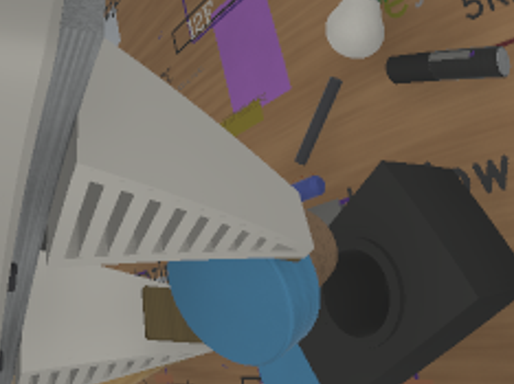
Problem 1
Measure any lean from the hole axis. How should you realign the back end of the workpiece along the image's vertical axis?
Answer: Tilt it up

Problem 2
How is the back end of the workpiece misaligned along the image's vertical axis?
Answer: Tilted down

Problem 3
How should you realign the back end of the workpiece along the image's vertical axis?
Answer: Tilt it up

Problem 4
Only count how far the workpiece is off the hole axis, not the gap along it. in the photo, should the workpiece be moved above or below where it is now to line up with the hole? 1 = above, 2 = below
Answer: 2

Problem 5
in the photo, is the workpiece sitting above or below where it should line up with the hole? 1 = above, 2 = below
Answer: 1

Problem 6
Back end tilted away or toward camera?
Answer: toward

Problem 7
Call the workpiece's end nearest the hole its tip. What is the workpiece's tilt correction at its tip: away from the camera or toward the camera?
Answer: The tip needs 8.7° toward the camera.

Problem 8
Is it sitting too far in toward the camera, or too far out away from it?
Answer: Too far in toward the camera

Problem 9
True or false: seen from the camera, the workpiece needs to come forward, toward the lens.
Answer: False
